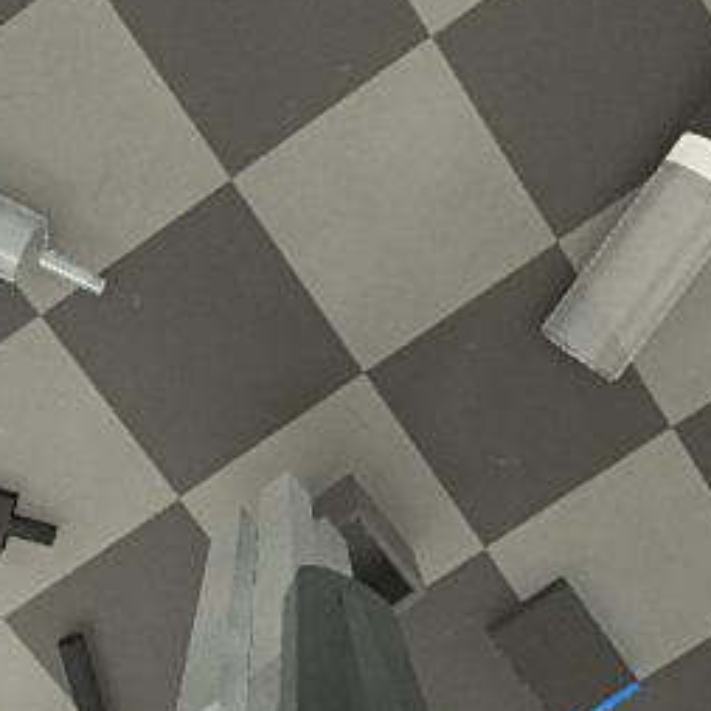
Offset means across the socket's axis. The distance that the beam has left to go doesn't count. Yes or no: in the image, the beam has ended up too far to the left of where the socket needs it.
Yes
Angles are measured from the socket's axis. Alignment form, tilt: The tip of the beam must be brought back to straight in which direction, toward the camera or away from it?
The tip must be brought back 2.0° toward the camera.
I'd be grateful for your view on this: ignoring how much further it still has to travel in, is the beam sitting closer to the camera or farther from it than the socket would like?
closer
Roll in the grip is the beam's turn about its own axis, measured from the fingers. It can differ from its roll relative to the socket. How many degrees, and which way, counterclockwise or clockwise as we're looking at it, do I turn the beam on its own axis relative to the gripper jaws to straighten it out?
27.0 degrees counterclockwise
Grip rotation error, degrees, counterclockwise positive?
-27.0°
